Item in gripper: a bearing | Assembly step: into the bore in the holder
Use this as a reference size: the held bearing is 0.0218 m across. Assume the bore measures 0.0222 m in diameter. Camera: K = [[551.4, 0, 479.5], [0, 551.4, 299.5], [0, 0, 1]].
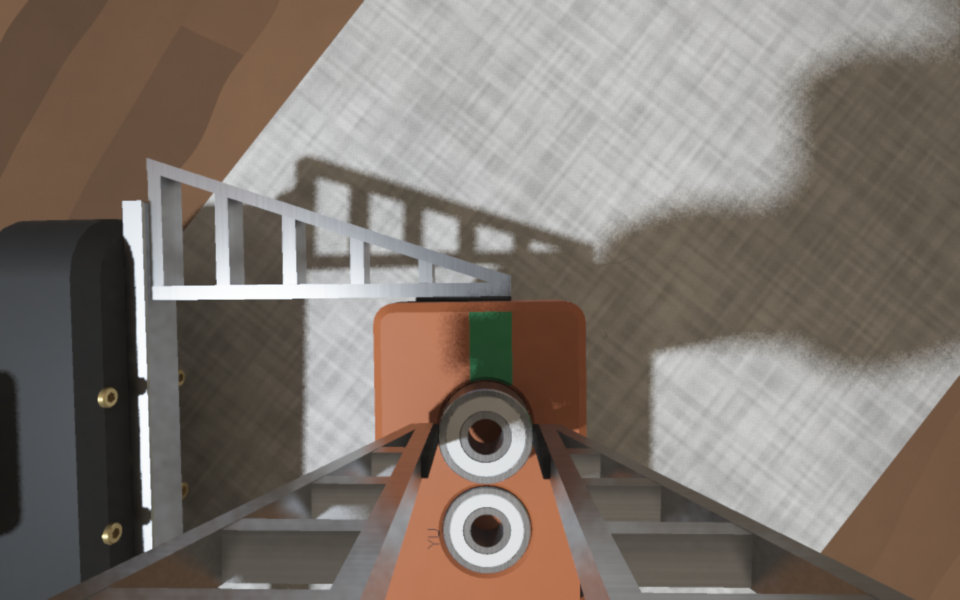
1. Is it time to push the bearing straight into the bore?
Yes. It's lined up and straight, so slide it straight in.
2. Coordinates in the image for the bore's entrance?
[485, 425]
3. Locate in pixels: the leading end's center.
[485, 426]
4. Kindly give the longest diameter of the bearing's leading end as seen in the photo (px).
89
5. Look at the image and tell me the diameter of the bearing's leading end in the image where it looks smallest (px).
88
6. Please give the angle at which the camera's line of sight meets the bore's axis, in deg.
15
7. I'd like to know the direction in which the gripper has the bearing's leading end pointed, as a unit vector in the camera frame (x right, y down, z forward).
[0.01, -0.03, 1.00]
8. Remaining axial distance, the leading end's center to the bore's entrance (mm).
Unclear when looking along the axis: probably 0 to 12 mm. A side view would settle it.
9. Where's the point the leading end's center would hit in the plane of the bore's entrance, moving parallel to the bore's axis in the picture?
[485, 425]
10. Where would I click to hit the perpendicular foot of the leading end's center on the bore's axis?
[485, 426]
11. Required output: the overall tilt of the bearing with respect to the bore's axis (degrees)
0
